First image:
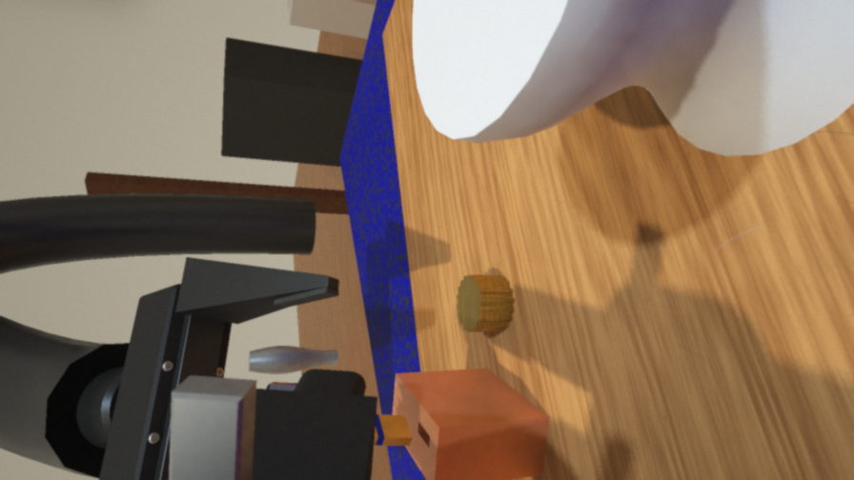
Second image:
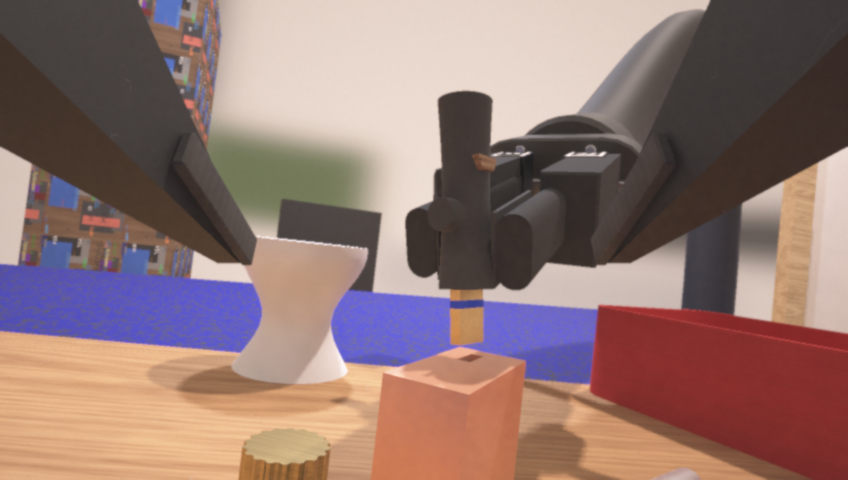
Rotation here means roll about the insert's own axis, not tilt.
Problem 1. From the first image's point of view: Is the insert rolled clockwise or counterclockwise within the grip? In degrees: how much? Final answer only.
Clockwise, 16.6 degrees
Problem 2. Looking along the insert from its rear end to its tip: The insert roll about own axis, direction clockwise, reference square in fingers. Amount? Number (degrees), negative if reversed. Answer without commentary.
+16.6
